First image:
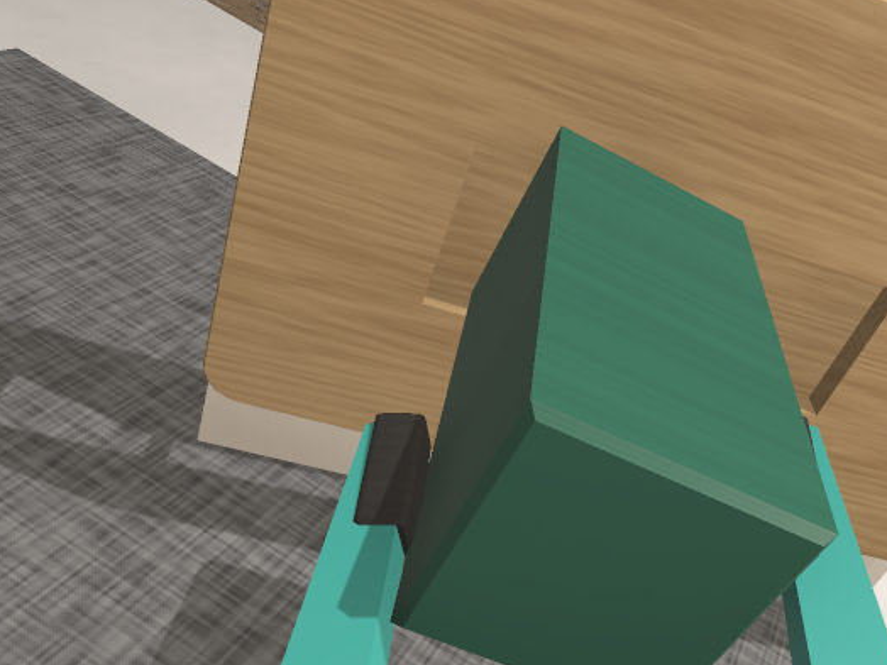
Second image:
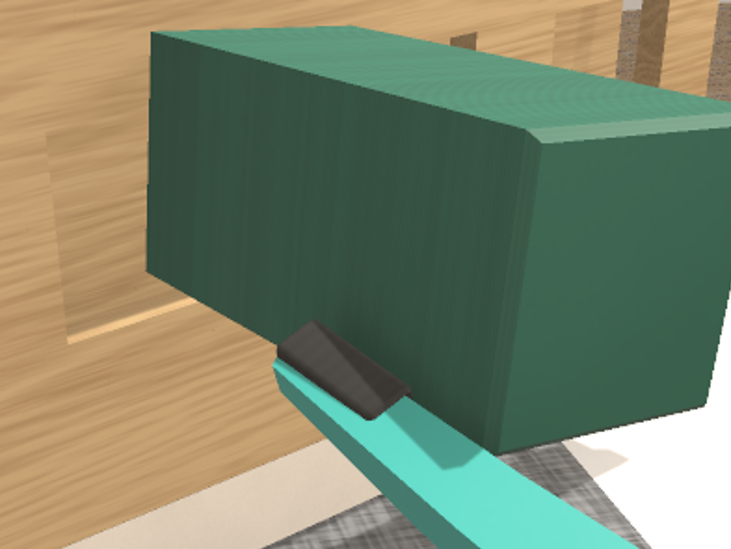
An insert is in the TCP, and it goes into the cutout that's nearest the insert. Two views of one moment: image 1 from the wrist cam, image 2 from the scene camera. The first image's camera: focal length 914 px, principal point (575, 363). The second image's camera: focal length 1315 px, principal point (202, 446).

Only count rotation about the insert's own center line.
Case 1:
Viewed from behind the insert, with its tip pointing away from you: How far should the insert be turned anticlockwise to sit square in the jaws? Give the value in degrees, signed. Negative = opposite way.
28
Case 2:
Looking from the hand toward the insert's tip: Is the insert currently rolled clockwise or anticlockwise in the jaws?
Clockwise
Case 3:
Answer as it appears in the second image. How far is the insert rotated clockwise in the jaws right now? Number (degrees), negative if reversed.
28
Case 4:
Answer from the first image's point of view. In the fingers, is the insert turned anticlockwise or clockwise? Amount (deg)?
Clockwise, 28°
